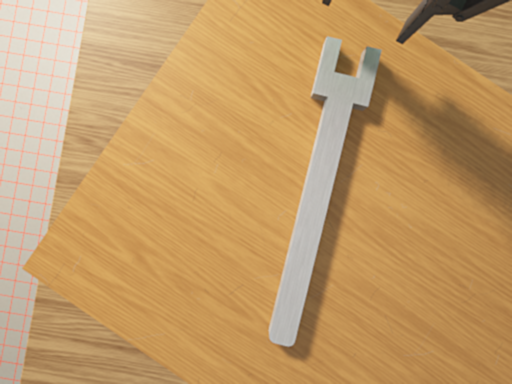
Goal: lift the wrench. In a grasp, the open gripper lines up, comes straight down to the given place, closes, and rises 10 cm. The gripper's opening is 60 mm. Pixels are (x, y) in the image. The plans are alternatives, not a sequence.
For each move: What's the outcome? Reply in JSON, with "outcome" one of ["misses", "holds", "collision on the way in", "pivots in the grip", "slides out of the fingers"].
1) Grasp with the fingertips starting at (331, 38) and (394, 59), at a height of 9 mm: {"outcome": "collision on the way in"}
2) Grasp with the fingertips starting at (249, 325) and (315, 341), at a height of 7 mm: {"outcome": "pivots in the grip"}
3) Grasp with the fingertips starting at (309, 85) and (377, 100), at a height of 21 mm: {"outcome": "misses"}
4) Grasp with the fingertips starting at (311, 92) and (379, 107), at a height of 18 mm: {"outcome": "misses"}
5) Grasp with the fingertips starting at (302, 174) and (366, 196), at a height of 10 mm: {"outcome": "holds"}
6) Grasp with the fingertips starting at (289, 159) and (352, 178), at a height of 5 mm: {"outcome": "holds"}
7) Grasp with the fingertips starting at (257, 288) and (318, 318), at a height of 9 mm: {"outcome": "pivots in the grip"}
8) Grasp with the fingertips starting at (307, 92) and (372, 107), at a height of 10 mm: {"outcome": "pivots in the grip"}
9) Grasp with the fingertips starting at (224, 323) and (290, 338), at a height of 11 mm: {"outcome": "collision on the way in"}
